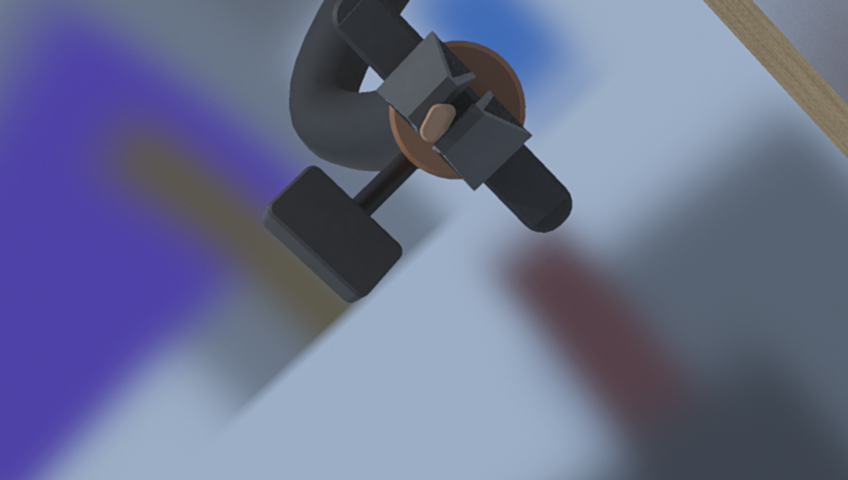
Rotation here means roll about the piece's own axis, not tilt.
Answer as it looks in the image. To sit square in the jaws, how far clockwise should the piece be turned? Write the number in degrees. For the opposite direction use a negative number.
17.1
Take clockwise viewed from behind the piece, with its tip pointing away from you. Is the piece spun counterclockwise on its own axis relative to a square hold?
no
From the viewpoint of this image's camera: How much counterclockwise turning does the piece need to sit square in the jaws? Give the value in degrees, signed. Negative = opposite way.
-17.1
